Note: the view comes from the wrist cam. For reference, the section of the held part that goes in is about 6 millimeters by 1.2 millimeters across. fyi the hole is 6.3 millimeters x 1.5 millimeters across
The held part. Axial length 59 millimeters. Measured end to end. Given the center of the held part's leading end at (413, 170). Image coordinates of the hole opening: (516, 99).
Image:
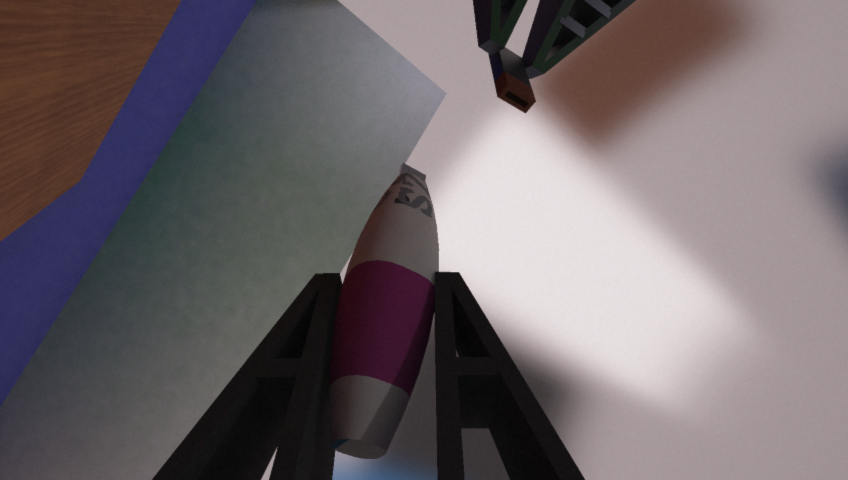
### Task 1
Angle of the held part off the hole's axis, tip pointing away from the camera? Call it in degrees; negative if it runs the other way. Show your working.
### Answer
Tip at (413, 170)
50 mm back along its center line: (371, 385)
If it were straight, that would be at (404, 387)
The difference has a component of 3.0 px nearer to the camera
At about 3.52 px/mm, that's 3.0 / 3.52 = 0.9 mm
Its back end leans asin(0.9 / 50) = 1° that way, so its tip points further from the camera
Answer: 1

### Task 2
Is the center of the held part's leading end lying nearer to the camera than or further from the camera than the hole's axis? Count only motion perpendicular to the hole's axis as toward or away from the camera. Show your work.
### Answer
Tip at (413, 170), hole at (516, 99)
Gap along the axis ≈ 19.1 mm
Pushed straight in, it lands at (415, 123)
Its miss has a component of 9.7 px further from the camera
Scale that way ≈ 3.67 px/mm
Offset = 9.7 / 3.67 = 2.6 mm
Answer: further

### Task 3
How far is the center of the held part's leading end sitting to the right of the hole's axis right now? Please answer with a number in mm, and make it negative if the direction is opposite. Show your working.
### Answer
Tip at (413, 170), hole at (516, 99)
Gap along the axis ≈ 19.1 mm
Pushed straight in, it lands at (415, 123)
Its miss has a component of 103.5 px to the left
Scale that way ≈ 4.14 px/mm
Offset = 103.5 / 4.14 = 25.0 mm
Answer: -25.0

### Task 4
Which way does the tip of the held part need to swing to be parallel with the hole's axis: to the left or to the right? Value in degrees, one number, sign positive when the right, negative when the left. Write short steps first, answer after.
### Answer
Tip at (413, 170)
50 mm back along its center line: (371, 385)
If it were straight, that would be at (404, 387)
The difference has a component of 31.9 px to the left
At about 6.93 px/mm, that's 31.9 / 6.93 = 4.6 mm
Its back end leans asin(4.6 / 50) = 5° that way, so its tip points to the right
Answer: -5

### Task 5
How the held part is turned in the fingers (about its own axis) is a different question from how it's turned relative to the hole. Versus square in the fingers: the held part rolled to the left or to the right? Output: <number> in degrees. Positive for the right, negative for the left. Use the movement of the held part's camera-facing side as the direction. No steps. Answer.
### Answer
32
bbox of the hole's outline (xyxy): [504, 90, 529, 108]
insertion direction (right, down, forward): [0.01, -0.72, 0.69]
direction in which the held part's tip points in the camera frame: [0.10, -0.72, 0.69]
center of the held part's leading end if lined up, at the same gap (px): (529, 145)
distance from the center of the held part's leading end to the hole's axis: 25.2 mm
